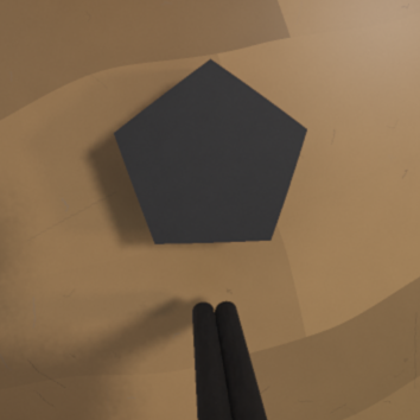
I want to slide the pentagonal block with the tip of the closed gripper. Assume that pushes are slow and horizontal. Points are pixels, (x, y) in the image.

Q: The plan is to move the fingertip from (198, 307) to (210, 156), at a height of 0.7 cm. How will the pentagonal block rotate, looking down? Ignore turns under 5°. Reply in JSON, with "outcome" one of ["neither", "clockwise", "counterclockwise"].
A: {"outcome": "neither"}

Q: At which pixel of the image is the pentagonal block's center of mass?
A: (210, 158)
